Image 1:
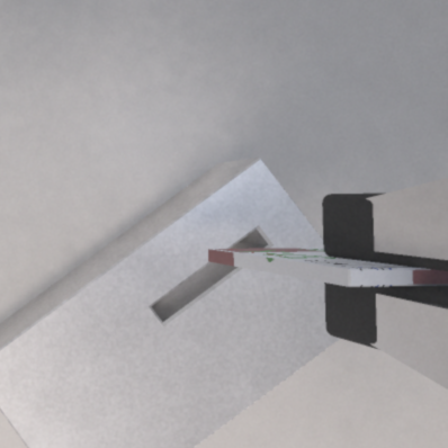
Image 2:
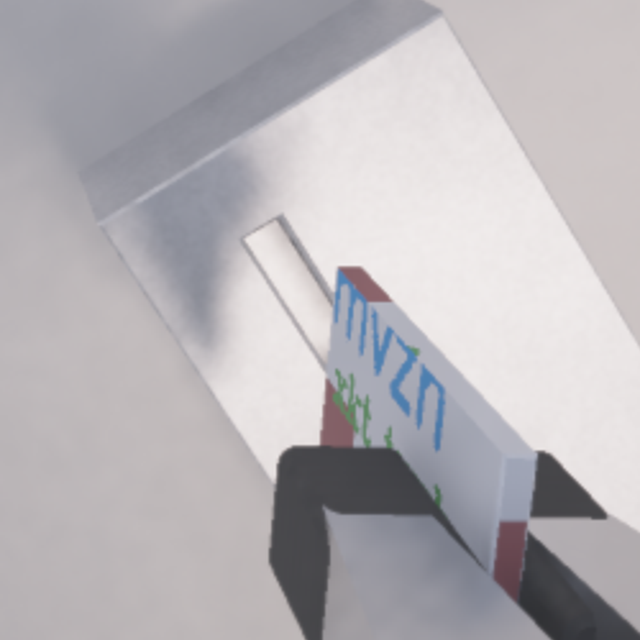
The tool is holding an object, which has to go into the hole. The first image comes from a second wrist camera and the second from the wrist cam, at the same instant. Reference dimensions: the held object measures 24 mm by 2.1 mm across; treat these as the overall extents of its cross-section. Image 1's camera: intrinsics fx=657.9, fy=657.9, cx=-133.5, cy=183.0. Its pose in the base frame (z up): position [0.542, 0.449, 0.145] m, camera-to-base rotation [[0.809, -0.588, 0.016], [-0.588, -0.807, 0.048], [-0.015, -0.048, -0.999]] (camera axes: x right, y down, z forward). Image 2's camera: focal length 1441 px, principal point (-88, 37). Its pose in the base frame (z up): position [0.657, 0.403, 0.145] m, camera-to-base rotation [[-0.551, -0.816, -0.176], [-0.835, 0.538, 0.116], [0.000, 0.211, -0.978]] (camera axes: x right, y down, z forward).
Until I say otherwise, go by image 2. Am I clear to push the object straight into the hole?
Not yet. Twist the object 35° counterclockwise, as seen from its tail end. Move the object 5.1 mm right and 2.3 mm down in the image. Then slide it straight in.
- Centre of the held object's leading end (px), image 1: (279, 254)
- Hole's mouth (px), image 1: (211, 275)
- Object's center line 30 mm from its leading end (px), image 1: (436, 274)
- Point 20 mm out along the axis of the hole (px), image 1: (273, 287)
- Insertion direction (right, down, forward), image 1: [0.02, 0.05, 1.00]
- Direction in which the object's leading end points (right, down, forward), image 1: [0.00, 0.03, 1.00]
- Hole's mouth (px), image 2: (331, 336)
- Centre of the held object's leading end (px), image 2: (335, 403)
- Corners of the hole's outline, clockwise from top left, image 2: (245, 240), (280, 219), (414, 430), (380, 450)
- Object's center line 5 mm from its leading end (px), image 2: (354, 432)
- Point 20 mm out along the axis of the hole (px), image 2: (401, 438)
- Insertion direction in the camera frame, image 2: [0.00, -0.21, 0.98]
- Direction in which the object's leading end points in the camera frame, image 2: [-0.02, -0.20, 0.98]
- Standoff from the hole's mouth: 18.5 mm
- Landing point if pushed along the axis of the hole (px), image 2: (279, 314)
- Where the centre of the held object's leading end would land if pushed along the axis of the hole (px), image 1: (221, 248)
